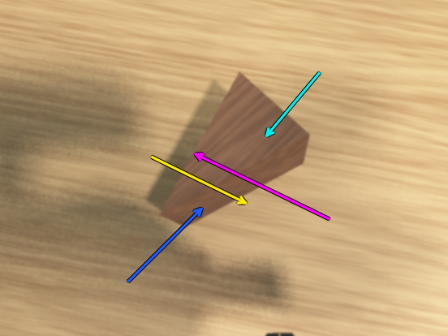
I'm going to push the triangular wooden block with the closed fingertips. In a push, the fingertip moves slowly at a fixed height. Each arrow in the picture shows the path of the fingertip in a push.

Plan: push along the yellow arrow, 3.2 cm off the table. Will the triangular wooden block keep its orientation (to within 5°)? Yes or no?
No
